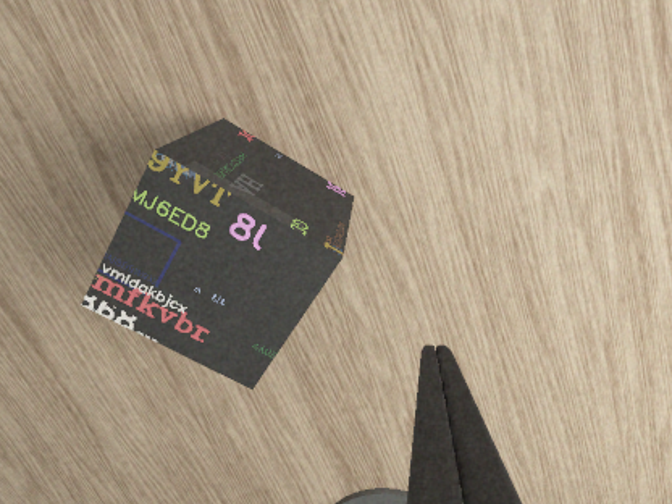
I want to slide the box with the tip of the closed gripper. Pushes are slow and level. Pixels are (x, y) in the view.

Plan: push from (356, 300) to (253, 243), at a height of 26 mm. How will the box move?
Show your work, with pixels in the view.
In the view, it goes mostly left.
The center of mass is at (236, 243). Projected to the push's height, it's at (242, 235).
The push's line passes through the center of mass.
Pushing left, through the center of mass, slides it with almost no turn.
Answer: It slides along with almost no turn.
